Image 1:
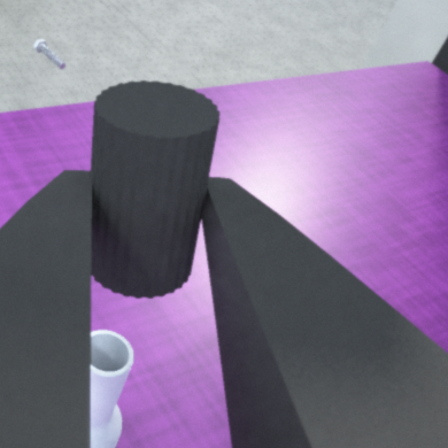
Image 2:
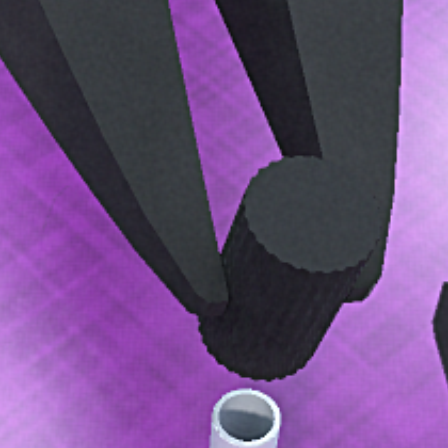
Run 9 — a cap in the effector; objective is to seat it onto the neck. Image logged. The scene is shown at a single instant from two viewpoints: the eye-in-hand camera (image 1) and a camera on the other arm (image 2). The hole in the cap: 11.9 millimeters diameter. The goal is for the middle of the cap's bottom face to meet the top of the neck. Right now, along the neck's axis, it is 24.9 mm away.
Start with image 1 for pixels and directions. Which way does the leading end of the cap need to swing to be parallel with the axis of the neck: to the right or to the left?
Left

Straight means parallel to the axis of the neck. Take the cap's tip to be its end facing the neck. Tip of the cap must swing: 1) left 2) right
1

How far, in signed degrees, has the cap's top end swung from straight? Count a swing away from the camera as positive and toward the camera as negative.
+4°

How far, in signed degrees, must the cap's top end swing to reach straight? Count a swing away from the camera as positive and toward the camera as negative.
-4°

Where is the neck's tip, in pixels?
(106, 352)

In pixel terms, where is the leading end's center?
(138, 262)

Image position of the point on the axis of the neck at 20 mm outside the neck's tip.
(130, 282)

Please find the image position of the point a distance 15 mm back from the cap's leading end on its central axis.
(147, 185)

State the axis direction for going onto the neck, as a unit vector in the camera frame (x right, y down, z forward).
[-0.22, 0.70, 0.68]

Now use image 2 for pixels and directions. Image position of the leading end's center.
(257, 327)

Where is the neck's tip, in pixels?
(246, 417)

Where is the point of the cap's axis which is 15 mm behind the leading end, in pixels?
(285, 269)

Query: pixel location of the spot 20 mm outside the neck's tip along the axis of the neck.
(256, 345)

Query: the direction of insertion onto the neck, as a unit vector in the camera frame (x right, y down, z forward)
[0.03, 0.53, 0.85]

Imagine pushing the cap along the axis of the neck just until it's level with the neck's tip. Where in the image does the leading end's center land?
(245, 418)

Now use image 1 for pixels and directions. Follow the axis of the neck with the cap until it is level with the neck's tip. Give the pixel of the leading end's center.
(107, 351)
